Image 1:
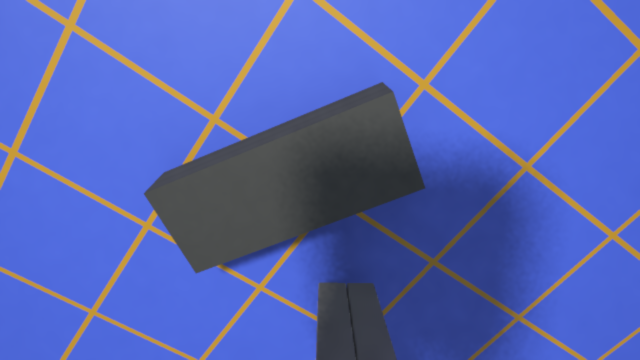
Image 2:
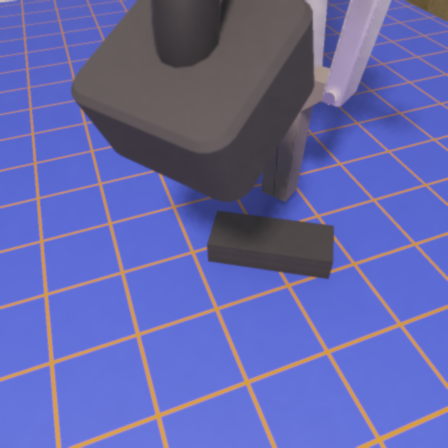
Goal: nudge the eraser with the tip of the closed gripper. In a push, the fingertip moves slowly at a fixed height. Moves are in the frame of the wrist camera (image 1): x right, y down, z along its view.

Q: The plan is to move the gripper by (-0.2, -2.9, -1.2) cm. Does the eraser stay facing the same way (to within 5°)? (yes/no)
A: no
